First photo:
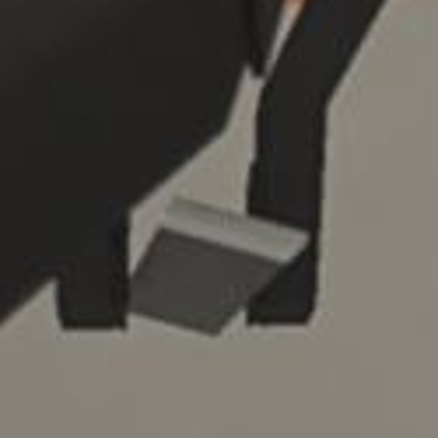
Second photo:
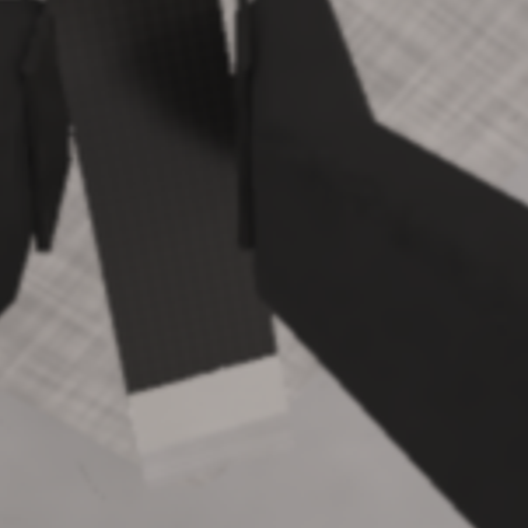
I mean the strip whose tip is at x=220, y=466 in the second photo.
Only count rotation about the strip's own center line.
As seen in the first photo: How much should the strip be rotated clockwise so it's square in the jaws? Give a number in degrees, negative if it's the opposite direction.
-16
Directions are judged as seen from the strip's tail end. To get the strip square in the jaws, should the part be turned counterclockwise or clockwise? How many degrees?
16 degrees clockwise
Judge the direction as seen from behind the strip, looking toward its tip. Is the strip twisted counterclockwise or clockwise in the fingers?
counterclockwise
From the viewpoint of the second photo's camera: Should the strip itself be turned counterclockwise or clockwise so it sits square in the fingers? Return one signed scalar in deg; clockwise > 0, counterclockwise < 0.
16
